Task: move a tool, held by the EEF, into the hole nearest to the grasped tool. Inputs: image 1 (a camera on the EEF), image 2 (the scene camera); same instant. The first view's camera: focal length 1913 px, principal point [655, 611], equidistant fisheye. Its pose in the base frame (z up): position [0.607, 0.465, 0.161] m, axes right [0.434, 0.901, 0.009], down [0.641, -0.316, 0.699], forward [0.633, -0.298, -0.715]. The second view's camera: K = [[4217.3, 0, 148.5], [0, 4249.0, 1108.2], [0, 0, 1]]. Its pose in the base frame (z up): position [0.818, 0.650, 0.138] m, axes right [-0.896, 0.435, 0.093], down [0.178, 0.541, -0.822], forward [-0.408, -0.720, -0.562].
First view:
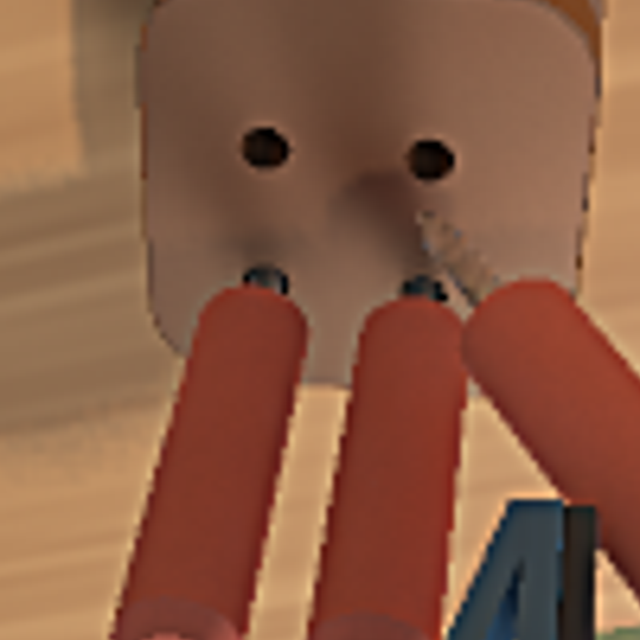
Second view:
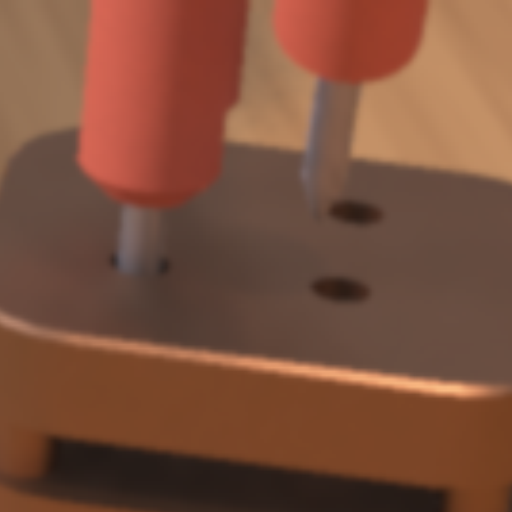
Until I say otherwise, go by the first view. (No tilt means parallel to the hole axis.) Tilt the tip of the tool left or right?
Right
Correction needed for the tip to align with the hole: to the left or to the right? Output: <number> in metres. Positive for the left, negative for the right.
0.0000
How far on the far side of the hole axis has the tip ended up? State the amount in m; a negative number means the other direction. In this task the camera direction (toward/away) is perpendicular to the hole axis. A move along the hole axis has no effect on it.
0.0023
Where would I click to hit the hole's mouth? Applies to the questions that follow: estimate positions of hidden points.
[429, 160]
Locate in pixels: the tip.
[420, 212]
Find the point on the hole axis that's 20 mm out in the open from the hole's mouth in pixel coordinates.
[407, 293]
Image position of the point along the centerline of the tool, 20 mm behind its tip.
[521, 336]
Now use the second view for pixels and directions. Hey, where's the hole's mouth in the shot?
[340, 289]
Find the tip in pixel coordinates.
[317, 219]
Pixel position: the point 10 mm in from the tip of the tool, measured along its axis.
[332, 122]
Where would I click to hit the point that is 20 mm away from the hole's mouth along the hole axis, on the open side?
[375, 13]
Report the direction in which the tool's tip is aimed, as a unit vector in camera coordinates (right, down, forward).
[-0.07, 0.47, 0.88]
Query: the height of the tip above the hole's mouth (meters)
0.0048 m
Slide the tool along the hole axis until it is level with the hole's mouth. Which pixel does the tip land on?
[309, 284]
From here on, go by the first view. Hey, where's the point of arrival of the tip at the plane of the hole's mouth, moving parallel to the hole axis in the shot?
[425, 182]
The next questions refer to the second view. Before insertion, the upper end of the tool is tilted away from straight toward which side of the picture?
Right
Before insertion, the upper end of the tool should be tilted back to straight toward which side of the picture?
Left
